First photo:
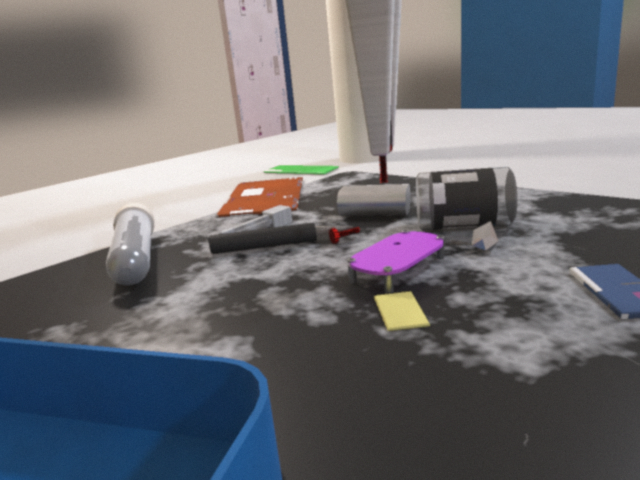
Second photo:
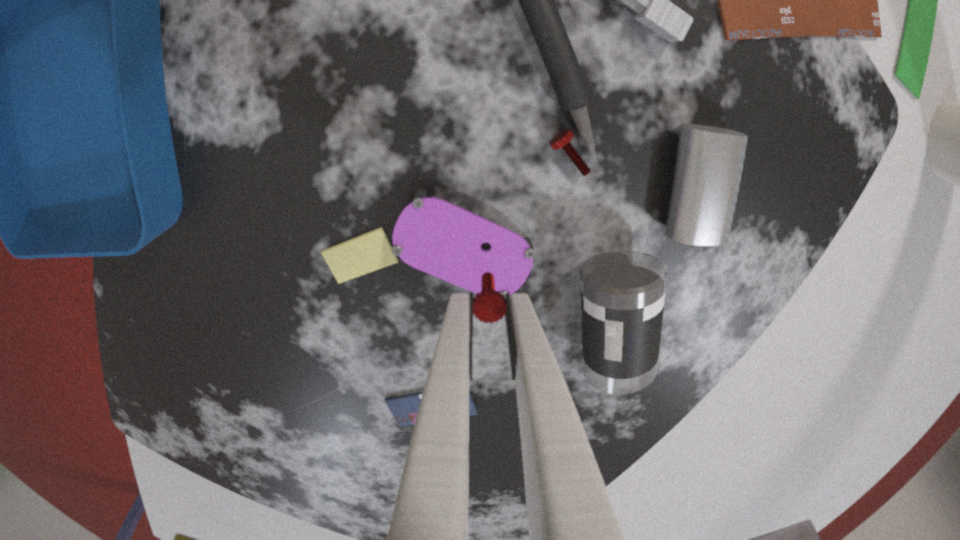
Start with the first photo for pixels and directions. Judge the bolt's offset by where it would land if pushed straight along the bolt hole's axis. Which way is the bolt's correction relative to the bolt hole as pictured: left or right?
Right
